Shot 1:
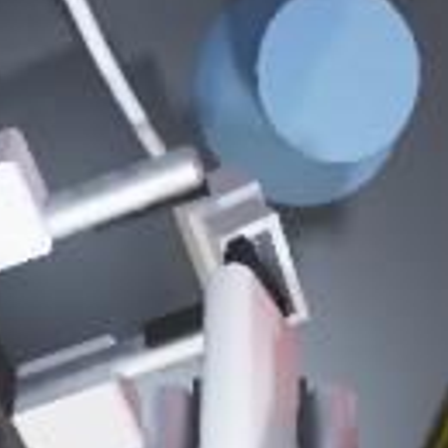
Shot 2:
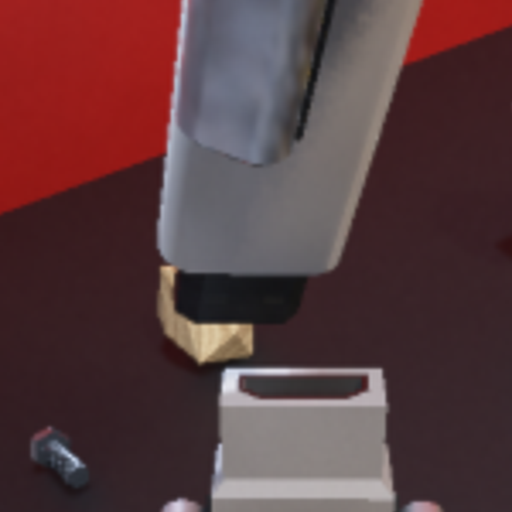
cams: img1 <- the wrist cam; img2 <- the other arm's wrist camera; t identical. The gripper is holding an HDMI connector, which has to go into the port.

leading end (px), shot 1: (252, 271)
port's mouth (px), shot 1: (265, 279)
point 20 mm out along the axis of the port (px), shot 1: (310, 324)
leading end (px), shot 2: (236, 311)
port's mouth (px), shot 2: (303, 386)
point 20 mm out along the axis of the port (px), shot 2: (304, 220)
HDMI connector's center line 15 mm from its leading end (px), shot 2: (259, 204)
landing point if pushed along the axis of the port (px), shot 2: (239, 401)
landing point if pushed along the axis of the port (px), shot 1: (230, 248)

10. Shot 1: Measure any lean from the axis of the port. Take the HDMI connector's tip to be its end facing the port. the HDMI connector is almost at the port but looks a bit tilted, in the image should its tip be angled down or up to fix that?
its tip should be angled down.

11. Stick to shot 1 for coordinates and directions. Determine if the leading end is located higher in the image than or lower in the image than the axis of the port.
higher

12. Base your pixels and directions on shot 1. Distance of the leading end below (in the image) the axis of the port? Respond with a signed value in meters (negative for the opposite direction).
-0.006

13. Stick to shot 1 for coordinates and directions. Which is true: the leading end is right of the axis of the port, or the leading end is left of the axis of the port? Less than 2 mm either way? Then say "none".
left

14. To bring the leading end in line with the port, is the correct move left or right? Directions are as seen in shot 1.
right

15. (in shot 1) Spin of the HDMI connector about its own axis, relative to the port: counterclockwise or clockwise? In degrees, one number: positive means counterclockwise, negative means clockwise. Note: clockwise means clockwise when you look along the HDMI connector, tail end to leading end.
14

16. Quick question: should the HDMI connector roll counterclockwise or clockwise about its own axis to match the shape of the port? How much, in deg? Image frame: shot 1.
clockwise, 14 deg
